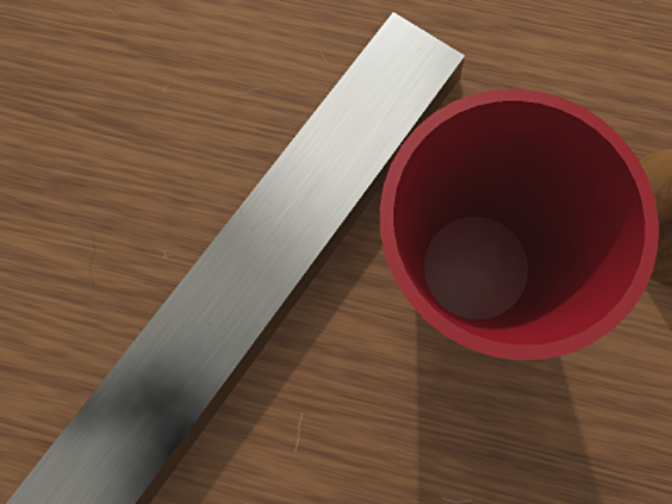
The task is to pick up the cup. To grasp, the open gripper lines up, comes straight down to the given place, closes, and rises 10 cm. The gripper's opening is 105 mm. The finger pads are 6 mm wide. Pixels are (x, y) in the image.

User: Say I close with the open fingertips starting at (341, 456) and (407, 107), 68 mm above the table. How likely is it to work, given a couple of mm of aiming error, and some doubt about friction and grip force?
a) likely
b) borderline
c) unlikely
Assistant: c
